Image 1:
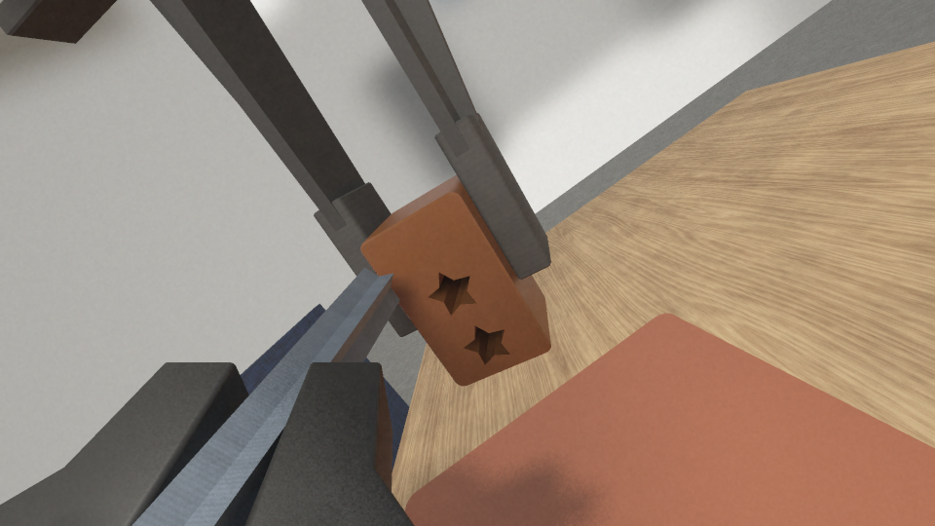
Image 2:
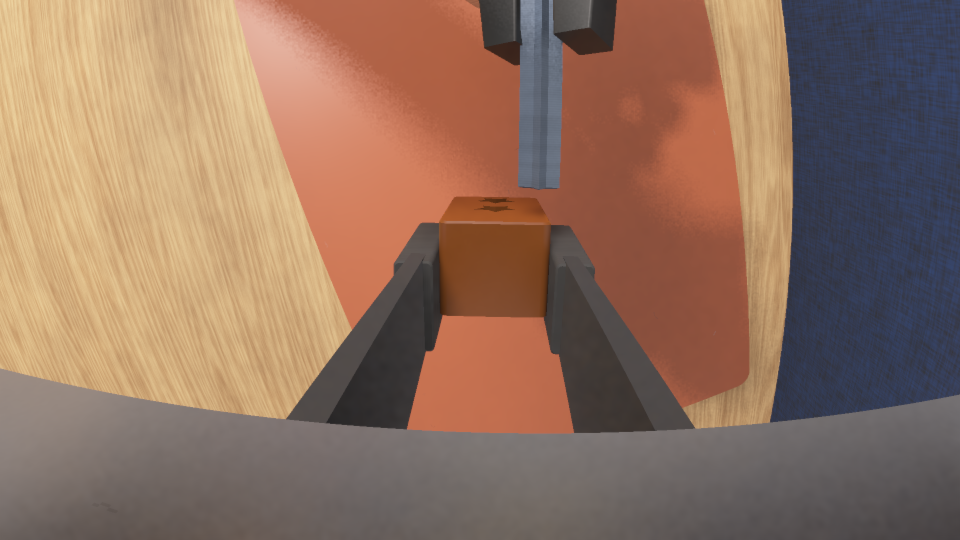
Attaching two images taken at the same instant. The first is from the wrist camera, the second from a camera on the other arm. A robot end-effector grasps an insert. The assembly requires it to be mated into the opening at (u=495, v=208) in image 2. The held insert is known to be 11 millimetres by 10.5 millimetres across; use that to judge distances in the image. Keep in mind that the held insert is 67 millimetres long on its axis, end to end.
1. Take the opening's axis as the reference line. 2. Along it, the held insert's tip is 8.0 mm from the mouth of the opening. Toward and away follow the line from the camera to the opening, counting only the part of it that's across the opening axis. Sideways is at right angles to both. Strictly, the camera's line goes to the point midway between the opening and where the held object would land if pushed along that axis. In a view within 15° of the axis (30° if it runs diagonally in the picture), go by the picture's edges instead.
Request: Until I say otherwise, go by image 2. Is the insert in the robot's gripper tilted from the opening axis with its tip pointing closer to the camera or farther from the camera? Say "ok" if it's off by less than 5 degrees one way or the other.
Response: ok
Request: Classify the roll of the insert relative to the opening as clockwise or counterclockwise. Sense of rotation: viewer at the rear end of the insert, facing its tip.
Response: Clockwise
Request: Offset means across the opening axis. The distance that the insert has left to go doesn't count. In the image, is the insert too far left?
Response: No
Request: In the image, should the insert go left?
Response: Yes
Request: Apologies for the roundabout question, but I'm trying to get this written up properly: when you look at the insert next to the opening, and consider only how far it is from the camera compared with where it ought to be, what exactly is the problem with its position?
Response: It's too close to the camera
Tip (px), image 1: (378, 287)
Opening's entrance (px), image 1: (452, 293)
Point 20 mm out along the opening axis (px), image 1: (438, 337)
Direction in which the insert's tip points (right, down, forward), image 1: [0.12, -0.38, 0.92]
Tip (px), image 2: (538, 187)
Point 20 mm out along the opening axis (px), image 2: (496, 140)
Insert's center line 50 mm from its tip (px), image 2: (541, 3)
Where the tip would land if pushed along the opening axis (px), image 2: (537, 216)
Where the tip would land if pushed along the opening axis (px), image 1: (388, 273)
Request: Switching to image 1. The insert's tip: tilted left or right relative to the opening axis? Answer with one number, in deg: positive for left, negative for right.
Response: -1
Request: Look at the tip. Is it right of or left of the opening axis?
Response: Left
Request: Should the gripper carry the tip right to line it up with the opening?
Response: Yes
